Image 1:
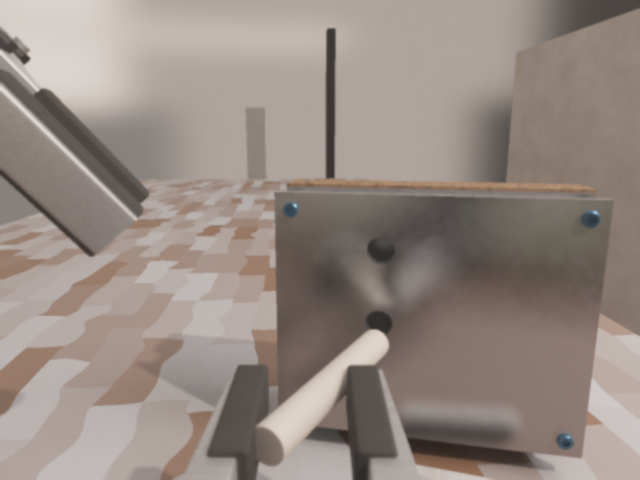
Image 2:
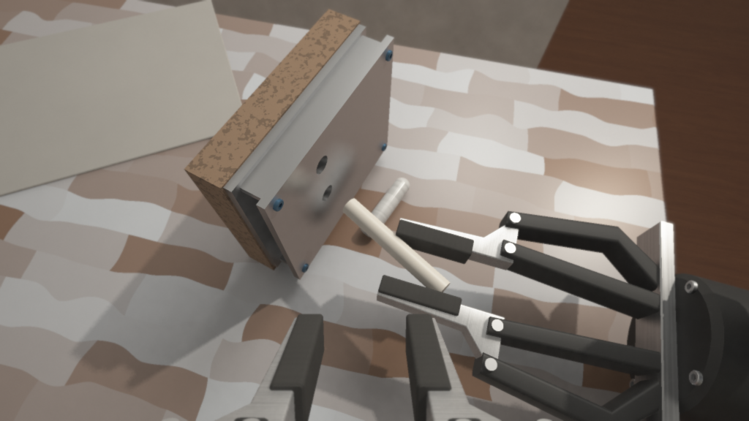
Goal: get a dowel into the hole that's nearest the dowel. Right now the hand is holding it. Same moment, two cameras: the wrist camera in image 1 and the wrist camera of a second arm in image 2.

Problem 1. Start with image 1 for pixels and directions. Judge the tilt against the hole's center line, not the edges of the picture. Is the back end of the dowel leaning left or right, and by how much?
Left, 16°
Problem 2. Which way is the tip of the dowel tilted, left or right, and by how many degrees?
Right, 16 degrees
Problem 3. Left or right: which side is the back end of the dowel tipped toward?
Left
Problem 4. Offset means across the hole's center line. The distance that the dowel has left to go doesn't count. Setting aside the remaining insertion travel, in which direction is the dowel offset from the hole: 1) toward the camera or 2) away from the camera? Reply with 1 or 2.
2
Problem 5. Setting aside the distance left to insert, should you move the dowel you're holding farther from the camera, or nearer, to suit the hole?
Nearer
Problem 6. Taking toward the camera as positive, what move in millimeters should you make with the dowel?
1.5 mm
